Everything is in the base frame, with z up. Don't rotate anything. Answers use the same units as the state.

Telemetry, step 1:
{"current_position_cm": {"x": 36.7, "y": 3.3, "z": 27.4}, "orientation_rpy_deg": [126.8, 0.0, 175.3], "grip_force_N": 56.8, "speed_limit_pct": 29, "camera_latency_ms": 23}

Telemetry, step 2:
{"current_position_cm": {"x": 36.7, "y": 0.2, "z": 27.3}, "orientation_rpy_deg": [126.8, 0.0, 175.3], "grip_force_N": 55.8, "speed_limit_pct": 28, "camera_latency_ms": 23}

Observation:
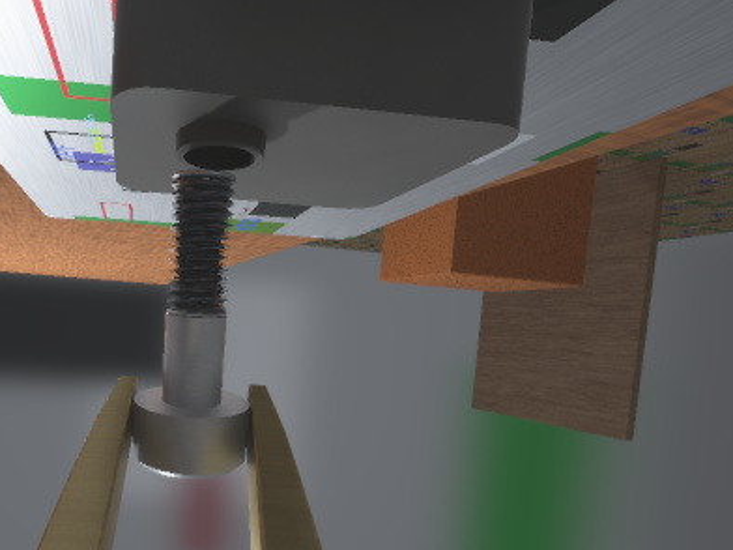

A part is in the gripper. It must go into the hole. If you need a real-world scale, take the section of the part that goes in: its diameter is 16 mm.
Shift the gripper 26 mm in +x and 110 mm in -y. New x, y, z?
{"x": 39.3, "y": -10.8, "z": 27.3}
